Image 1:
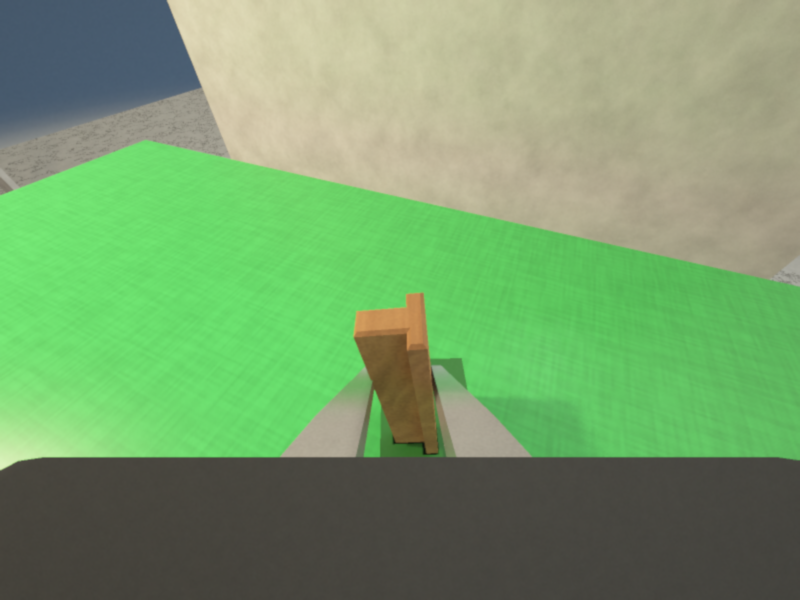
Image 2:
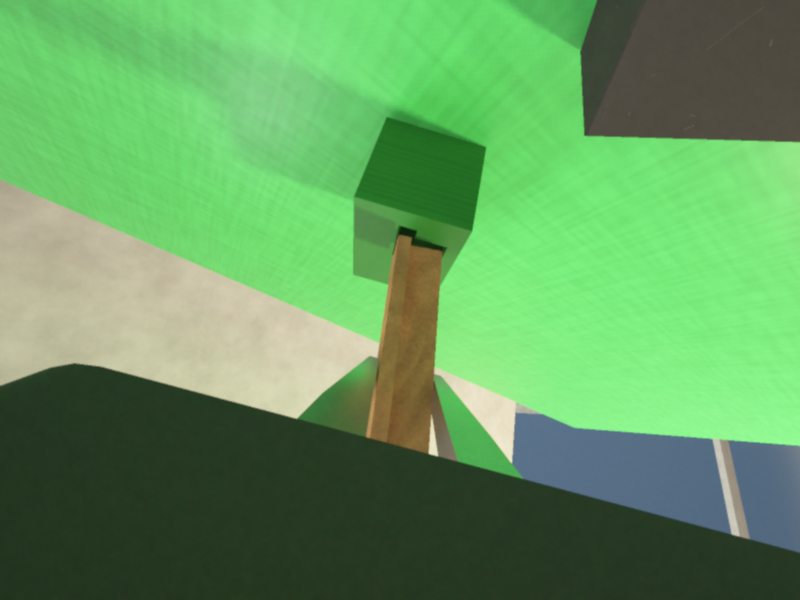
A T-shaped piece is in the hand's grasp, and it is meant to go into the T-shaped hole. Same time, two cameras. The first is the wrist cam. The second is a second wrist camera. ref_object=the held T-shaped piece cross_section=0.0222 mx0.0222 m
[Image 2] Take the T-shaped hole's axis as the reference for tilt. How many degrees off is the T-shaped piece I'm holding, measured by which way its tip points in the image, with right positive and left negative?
-7°

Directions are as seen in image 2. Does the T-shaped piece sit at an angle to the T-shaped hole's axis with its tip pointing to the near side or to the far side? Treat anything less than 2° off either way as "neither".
neither

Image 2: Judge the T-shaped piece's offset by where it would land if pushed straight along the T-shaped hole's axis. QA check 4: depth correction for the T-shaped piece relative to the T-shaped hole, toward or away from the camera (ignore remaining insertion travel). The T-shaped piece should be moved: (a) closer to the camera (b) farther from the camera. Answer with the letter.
b

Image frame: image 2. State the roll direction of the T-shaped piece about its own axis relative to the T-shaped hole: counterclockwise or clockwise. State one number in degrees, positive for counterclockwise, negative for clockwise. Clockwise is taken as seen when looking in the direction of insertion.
-1
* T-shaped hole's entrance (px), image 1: (414, 431)
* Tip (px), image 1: (416, 432)
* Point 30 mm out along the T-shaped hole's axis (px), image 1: (416, 409)
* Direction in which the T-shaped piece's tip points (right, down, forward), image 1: [0.12, 0.67, 0.73]
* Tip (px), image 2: (417, 251)
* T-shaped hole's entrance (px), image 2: (419, 248)
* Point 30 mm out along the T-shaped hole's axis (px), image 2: (406, 300)
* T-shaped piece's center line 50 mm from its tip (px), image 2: (406, 349)
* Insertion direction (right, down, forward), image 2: [0.23, -0.87, 0.43]
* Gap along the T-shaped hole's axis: 4 mm
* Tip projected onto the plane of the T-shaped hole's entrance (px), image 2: (419, 245)
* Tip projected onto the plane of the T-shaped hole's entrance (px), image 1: (416, 434)
